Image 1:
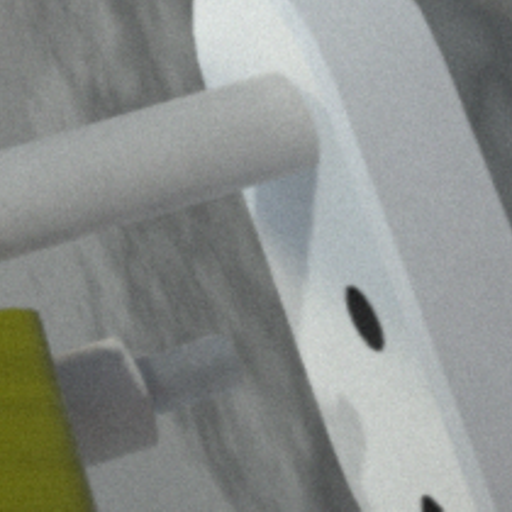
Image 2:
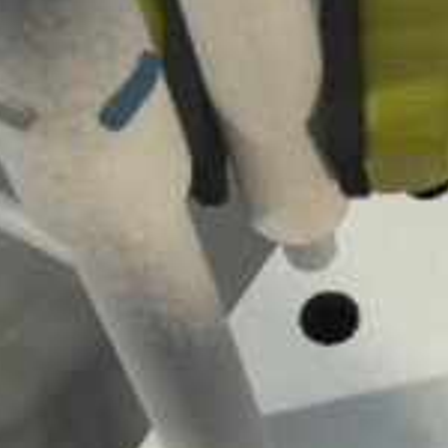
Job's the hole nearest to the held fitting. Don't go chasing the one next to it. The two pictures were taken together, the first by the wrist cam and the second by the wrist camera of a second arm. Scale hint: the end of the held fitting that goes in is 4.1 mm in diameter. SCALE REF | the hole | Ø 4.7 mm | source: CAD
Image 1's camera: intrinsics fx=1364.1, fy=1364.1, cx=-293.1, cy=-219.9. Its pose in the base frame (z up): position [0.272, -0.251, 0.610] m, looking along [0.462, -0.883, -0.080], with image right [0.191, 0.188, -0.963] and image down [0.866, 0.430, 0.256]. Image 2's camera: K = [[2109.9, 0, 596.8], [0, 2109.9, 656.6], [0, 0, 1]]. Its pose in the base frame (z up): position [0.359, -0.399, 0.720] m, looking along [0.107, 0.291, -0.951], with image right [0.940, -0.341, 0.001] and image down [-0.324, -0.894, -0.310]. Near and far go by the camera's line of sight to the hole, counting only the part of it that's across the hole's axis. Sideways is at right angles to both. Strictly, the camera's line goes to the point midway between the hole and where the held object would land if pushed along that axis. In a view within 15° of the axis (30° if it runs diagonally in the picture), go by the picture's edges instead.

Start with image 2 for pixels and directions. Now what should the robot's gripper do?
It's lined up and straight, so guide it straight in.

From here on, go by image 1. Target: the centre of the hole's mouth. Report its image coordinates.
(364, 318)

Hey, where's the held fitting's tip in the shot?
(230, 360)

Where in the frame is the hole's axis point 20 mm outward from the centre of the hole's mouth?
(120, 394)

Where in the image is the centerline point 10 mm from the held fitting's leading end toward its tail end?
(107, 399)

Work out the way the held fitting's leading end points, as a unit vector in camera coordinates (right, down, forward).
[0.96, -0.25, 0.08]

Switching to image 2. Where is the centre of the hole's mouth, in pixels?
(329, 318)

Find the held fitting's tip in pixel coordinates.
(311, 250)

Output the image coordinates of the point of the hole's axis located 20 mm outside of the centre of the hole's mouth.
(297, 191)

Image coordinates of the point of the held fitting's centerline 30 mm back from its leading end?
(250, 17)

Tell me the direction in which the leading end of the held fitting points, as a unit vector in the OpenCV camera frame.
[0.00, 0.31, 0.95]

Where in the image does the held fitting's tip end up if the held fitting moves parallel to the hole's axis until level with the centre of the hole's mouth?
(328, 316)

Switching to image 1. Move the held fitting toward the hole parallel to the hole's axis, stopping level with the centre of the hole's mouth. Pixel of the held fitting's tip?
(365, 319)
